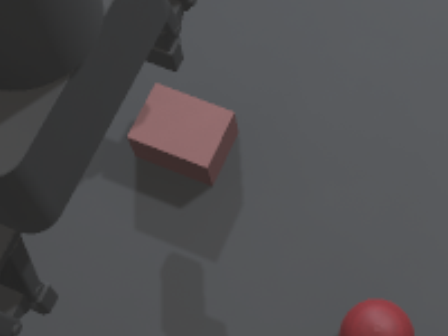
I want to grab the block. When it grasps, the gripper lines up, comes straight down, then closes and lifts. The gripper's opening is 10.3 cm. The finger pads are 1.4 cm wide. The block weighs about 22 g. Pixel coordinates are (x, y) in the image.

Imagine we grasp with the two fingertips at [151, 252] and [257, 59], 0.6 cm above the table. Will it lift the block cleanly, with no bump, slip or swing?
Yes
